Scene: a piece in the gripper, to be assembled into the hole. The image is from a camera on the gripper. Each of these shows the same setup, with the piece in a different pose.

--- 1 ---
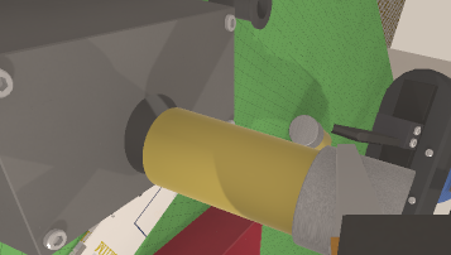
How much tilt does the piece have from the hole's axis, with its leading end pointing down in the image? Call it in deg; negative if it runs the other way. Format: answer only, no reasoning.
0.0

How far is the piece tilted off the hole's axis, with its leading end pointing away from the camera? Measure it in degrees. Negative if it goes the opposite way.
0.0

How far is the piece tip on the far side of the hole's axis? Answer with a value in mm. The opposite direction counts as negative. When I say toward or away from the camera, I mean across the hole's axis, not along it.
-3.4

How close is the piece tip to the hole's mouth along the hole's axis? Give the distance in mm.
11.0 mm

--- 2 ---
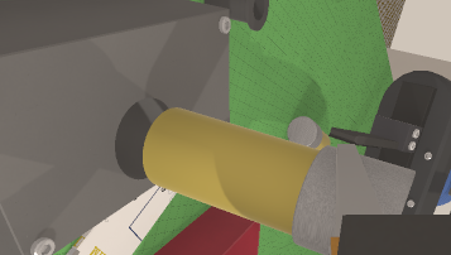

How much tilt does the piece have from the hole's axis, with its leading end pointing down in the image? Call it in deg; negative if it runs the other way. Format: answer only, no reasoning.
0.0

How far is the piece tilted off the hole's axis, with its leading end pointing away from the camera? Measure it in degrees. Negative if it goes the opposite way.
0.0

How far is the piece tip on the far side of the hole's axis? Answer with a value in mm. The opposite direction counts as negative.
0.0

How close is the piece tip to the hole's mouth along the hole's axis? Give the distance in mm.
11.1 mm

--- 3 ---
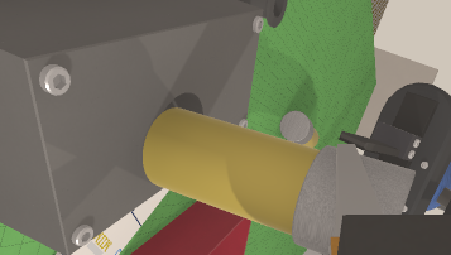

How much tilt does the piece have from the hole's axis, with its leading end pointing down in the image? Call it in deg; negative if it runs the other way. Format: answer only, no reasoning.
4.5

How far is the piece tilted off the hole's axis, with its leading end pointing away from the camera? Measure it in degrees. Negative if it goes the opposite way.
5.2

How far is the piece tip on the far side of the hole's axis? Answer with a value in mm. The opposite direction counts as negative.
-4.9

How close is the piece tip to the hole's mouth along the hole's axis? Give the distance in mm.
1.9 mm
